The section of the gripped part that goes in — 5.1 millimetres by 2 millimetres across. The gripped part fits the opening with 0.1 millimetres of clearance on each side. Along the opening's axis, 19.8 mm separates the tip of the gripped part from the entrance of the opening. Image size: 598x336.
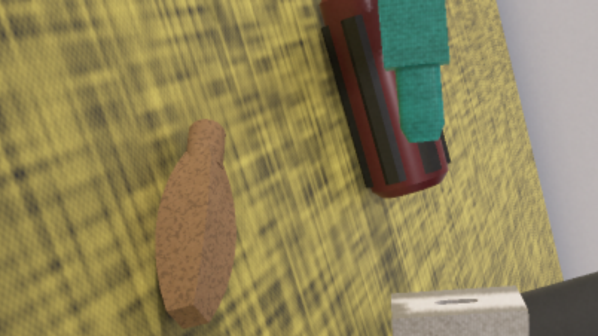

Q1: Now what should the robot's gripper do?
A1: Tilt the gripped part's back end 2 deg right and 6 deg to the near side, pivoting on its tip. Turn it 2 deg counterclockwise, as seen from its back end. Move the gripped part 3 mm right and 2 mm to the far side. Then push it straight in.
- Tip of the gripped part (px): [423, 141]
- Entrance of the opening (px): [456, 301]
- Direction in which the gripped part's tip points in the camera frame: [0.10, 0.97, 0.21]
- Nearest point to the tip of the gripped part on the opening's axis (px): [449, 137]
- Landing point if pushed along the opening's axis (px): [432, 307]
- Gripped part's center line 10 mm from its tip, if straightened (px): [419, 51]
